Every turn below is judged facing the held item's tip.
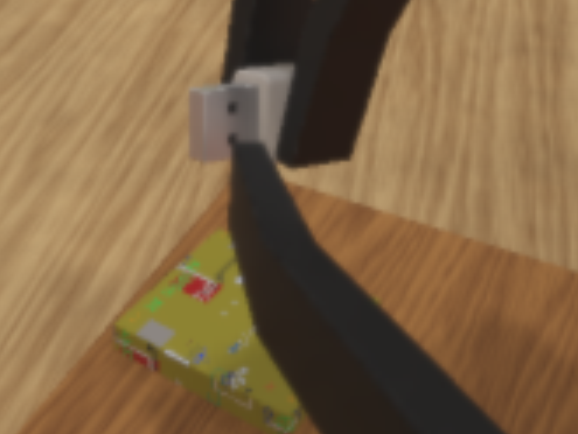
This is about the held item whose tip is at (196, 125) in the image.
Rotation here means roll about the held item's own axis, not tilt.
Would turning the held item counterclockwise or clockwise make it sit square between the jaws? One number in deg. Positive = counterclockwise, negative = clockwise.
-17

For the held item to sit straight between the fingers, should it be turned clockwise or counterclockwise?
Clockwise

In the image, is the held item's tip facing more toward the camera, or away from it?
Toward
